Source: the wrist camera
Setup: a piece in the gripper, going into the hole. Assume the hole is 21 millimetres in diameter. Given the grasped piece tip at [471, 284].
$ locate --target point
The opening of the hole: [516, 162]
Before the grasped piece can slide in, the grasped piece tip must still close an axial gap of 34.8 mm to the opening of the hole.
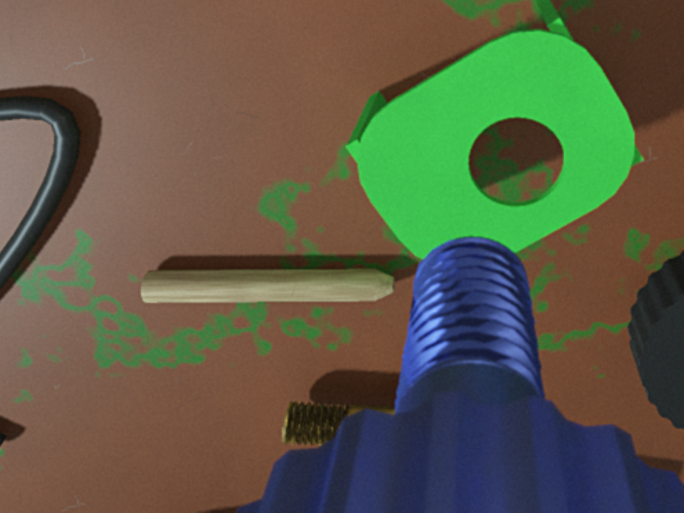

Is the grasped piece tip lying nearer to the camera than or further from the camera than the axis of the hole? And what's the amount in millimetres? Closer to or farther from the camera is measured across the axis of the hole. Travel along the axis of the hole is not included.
Further, 6.7 mm

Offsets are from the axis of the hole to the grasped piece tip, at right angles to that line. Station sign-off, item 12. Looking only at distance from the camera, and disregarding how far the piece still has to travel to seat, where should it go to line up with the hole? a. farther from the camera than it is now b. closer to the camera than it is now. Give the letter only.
b

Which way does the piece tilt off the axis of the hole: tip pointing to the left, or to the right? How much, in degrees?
0°

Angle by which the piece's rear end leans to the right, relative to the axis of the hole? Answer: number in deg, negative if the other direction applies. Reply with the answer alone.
0

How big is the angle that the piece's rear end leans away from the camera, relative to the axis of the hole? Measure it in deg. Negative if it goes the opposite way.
0
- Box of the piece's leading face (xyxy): [419, 237, 524, 328]
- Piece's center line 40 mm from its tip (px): [470, 479]
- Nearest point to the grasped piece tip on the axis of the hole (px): [527, 246]
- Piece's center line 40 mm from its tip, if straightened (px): [469, 479]
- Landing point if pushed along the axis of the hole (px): [473, 193]
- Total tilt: 0°
